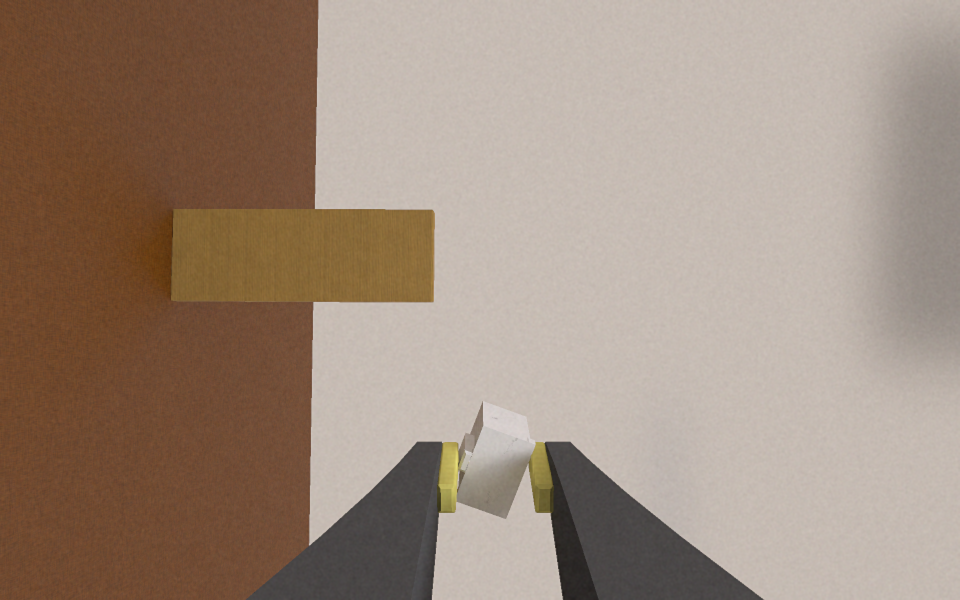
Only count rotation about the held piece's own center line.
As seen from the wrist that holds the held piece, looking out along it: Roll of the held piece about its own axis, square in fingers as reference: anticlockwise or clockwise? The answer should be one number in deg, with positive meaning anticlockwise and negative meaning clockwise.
-20
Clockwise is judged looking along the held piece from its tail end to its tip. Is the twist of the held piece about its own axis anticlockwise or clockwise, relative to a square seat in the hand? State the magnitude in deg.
Clockwise, 20°
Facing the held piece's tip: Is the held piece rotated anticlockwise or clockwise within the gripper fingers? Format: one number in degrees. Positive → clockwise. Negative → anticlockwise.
-20
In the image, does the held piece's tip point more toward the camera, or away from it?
Away
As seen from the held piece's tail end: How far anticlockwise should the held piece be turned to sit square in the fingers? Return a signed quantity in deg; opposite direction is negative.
20
